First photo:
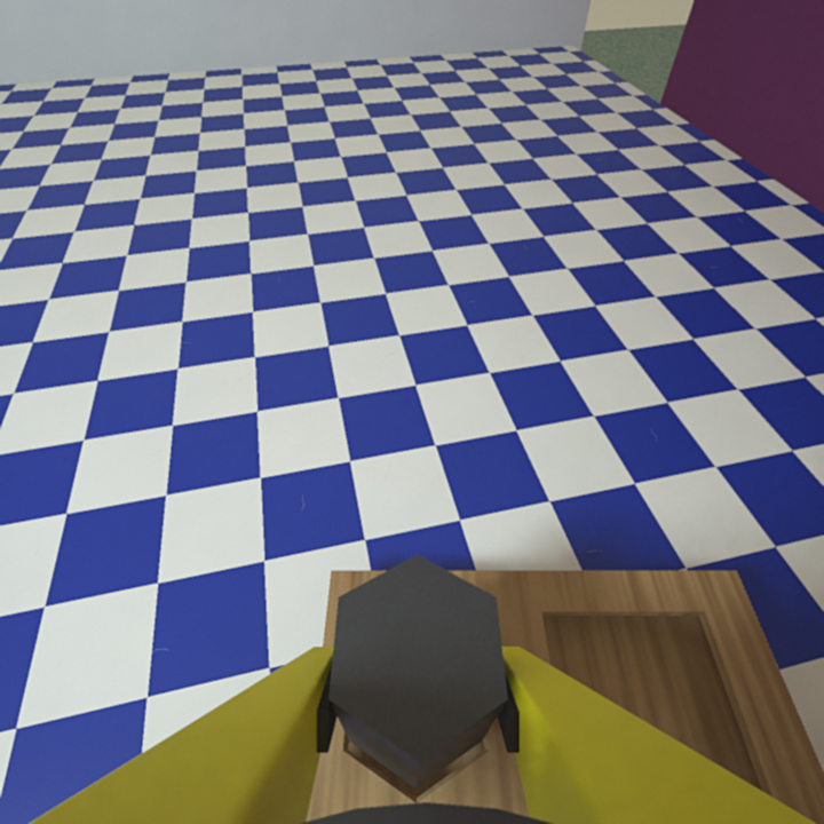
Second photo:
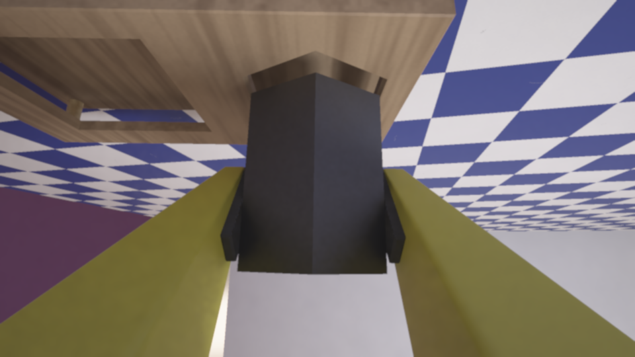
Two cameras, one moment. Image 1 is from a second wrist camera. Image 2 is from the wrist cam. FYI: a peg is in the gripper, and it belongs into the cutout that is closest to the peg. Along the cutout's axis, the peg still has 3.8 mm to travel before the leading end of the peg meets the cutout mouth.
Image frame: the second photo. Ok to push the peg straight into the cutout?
Yes. It's lined up and straight, so slide it straight in.

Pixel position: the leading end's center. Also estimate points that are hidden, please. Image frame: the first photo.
(415, 698)

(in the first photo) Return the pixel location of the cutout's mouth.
(416, 703)

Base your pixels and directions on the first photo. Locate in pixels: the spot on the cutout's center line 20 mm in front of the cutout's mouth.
(416, 684)

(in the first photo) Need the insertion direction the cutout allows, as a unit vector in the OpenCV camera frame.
[0.00, 0.66, 0.75]

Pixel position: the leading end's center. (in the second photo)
(315, 111)

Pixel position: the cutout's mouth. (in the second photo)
(314, 99)

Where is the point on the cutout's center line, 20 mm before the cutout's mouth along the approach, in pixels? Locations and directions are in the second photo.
(313, 162)

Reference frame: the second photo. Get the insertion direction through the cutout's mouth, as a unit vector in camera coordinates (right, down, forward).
[0.01, -0.97, 0.26]

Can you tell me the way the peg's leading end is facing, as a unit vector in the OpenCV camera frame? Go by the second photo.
[0.02, -0.97, 0.26]

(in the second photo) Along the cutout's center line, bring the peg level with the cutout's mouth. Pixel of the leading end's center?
(315, 100)

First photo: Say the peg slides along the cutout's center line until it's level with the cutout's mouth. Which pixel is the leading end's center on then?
(415, 701)
